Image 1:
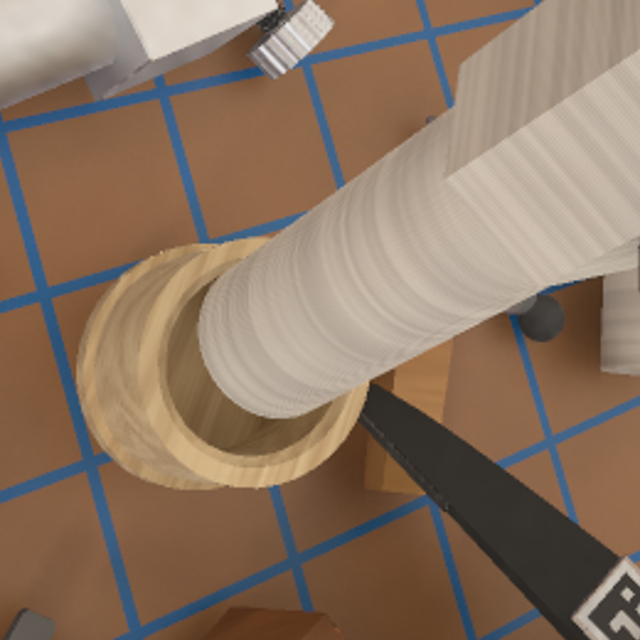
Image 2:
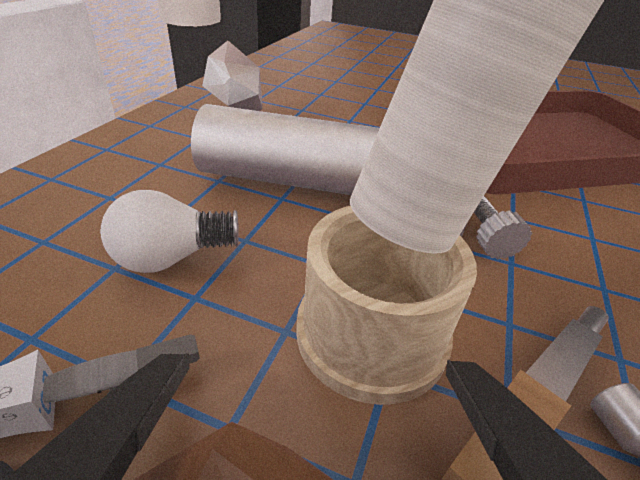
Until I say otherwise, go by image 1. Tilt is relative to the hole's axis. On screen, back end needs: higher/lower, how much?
Lower, 14.0°
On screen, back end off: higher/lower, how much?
Higher, 14.0°
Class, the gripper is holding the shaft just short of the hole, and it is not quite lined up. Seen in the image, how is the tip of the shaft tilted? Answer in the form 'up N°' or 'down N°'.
down 14.0°
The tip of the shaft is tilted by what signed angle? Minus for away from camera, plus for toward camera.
+8.7°
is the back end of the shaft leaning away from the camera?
yes
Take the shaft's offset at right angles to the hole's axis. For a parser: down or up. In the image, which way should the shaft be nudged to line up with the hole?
down
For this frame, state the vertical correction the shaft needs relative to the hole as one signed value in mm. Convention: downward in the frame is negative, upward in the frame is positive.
-4 mm
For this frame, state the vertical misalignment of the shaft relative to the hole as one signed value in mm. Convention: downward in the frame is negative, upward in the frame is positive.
+4 mm
